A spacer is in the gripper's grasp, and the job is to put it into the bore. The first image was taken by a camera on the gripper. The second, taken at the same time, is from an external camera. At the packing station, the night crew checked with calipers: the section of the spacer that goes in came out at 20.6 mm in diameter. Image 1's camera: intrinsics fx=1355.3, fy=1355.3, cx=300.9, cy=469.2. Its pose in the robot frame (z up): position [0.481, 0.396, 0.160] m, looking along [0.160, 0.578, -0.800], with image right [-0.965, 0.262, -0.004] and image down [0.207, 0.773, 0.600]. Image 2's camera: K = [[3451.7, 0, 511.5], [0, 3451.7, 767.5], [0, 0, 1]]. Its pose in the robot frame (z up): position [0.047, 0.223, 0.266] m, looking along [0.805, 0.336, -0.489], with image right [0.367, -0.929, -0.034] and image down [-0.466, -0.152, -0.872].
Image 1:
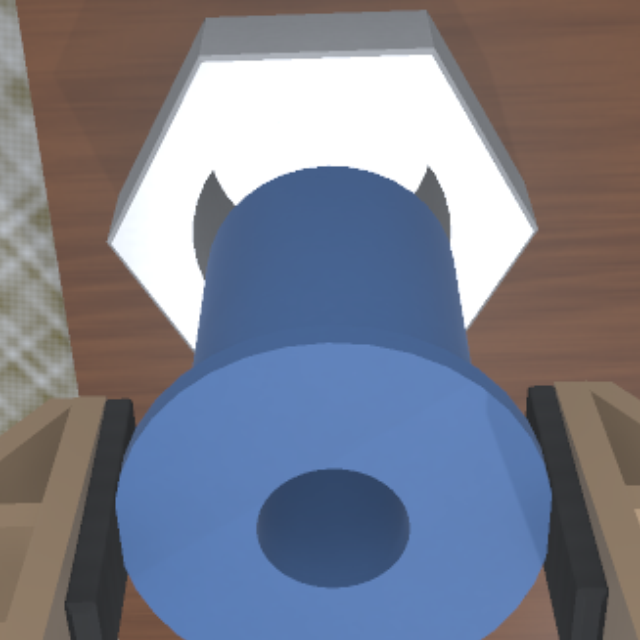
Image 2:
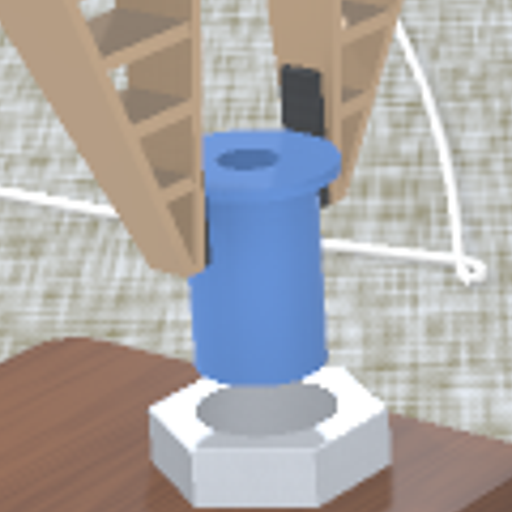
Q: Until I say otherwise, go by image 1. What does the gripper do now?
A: It's lined up and straight, so slide it straight in.

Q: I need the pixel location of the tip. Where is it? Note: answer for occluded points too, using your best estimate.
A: (330, 281)

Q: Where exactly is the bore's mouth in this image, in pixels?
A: (321, 237)

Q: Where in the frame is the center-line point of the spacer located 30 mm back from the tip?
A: (332, 504)

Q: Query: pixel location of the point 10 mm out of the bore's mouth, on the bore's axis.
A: (322, 294)

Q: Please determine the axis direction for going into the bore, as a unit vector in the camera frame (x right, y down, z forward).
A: [0.00, -0.60, 0.80]

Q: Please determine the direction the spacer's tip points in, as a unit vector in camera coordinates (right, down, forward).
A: [0.01, -0.60, 0.80]

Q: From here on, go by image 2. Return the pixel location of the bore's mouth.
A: (267, 407)

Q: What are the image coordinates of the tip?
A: (261, 361)

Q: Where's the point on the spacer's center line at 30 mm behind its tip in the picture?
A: (249, 176)

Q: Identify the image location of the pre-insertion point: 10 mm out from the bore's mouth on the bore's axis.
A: (263, 347)

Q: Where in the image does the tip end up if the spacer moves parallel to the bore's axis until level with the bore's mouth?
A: (264, 408)

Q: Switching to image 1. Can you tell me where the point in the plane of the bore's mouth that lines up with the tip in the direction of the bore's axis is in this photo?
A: (329, 237)
